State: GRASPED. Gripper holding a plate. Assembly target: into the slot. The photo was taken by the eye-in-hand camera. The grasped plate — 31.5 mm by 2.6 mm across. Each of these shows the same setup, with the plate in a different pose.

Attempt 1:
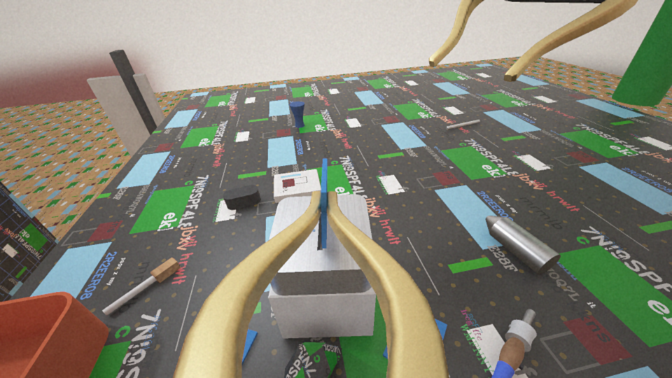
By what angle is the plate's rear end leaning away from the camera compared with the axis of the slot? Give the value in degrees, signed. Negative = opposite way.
-1
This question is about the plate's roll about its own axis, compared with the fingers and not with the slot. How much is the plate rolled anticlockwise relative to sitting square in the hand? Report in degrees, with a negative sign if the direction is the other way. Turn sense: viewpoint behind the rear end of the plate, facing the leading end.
0
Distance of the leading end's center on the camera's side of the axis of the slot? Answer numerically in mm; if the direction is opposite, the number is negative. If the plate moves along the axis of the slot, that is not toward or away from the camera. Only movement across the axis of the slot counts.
1.9
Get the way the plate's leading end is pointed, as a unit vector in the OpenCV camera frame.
[-0.02, 0.79, 0.61]

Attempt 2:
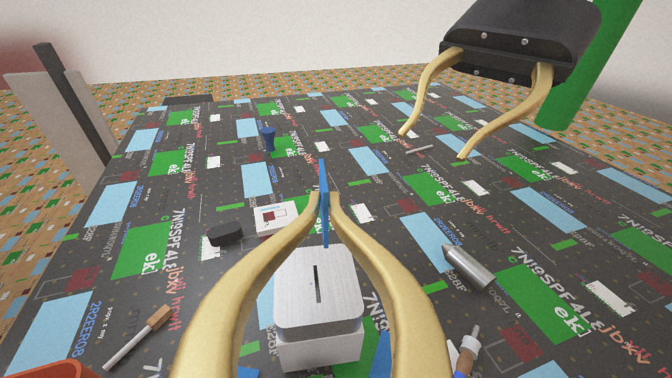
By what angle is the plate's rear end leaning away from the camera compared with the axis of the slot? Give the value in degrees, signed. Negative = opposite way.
1
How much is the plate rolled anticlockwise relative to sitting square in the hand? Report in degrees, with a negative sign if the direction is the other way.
6
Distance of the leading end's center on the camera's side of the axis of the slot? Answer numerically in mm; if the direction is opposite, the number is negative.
0.4
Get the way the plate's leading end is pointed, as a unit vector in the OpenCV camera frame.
[-0.02, 0.79, 0.61]
